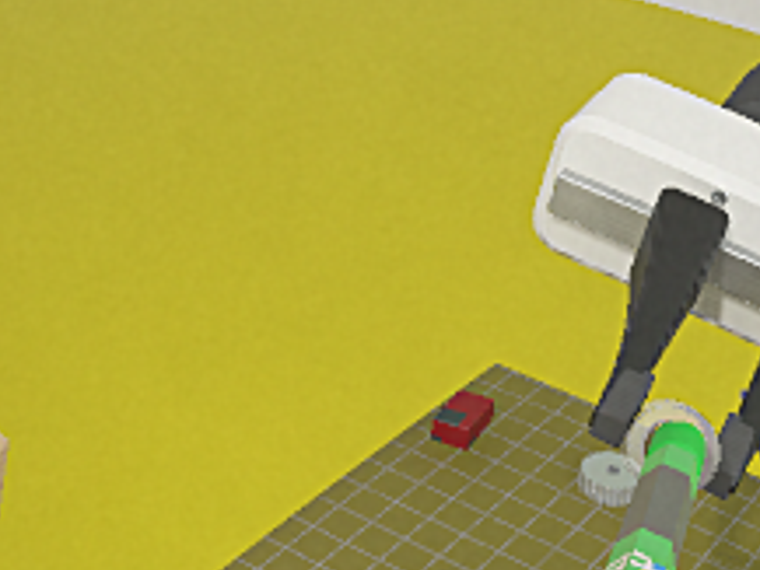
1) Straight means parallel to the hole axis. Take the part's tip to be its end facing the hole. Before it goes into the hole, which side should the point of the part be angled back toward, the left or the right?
It should be angled back toward the left.
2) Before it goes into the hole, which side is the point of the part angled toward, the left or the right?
It's angled toward the right.
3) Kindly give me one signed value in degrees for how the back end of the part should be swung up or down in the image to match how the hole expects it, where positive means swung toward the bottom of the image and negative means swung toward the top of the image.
-21°
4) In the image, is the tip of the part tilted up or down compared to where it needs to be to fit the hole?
up
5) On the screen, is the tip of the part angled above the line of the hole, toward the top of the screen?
Yes
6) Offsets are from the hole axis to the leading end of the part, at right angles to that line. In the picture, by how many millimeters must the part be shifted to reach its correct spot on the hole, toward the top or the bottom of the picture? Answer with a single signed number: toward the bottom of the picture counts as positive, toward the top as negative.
+1.6 mm
